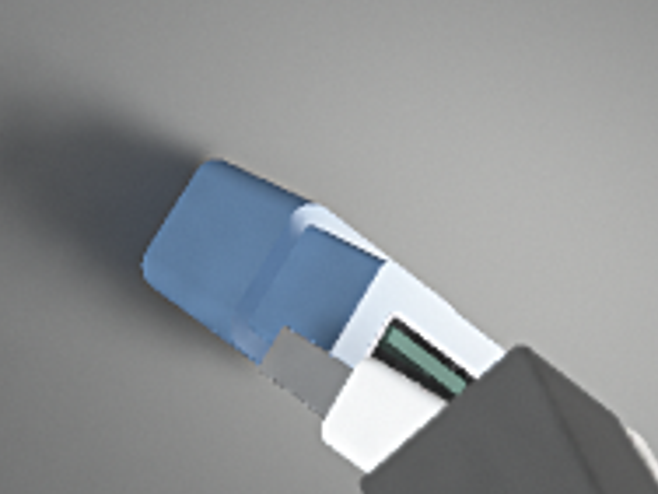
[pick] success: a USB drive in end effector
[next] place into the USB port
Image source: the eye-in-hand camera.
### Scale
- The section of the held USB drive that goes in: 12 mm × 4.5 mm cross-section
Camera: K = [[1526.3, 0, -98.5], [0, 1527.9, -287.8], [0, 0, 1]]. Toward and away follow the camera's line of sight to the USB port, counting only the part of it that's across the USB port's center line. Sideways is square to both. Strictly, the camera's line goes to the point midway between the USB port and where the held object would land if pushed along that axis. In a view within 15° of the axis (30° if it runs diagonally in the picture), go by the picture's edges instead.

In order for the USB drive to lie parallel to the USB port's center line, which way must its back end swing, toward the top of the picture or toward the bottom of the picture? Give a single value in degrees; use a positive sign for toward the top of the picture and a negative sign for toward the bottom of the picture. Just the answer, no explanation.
0
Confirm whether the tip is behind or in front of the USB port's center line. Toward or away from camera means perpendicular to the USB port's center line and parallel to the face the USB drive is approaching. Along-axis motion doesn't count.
In front
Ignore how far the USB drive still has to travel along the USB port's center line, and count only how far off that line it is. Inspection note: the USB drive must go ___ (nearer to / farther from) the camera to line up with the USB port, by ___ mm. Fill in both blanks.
Farther from, 11.3 mm
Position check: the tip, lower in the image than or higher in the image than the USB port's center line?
Lower
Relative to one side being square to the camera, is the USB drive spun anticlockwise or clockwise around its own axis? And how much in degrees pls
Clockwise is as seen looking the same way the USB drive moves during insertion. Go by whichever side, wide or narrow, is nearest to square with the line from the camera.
Clockwise, 2 deg
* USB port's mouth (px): [427, 373]
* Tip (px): [318, 382]
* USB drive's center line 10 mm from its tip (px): [384, 426]
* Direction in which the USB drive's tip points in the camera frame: [-0.28, 0.05, 0.96]
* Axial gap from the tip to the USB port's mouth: 2.1 mm
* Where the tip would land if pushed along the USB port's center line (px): [305, 373]
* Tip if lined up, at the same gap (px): [441, 381]
